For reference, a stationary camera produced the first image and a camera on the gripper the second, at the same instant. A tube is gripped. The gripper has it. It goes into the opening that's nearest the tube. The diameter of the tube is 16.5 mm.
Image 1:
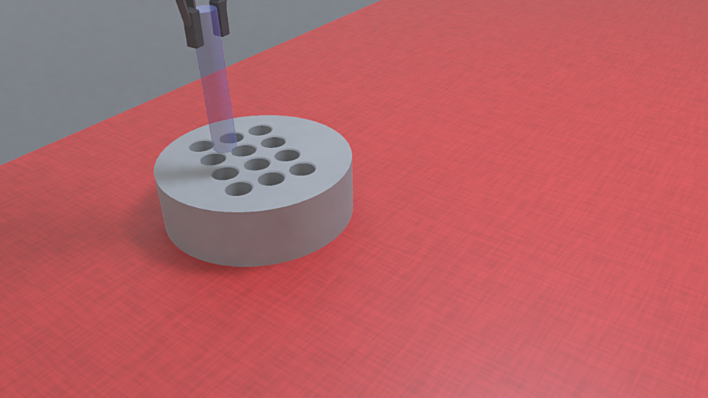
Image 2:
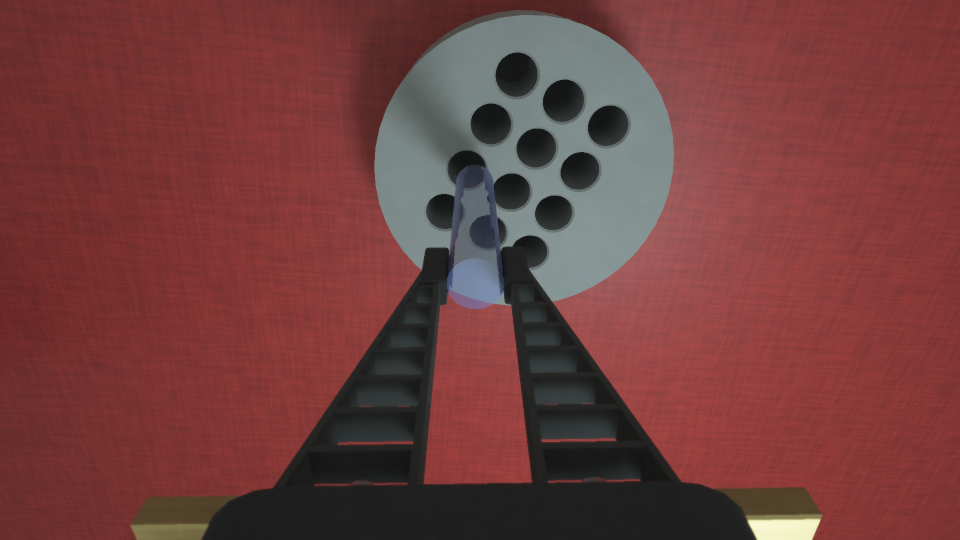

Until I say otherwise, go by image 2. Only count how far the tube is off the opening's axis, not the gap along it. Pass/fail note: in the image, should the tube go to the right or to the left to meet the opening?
To the left
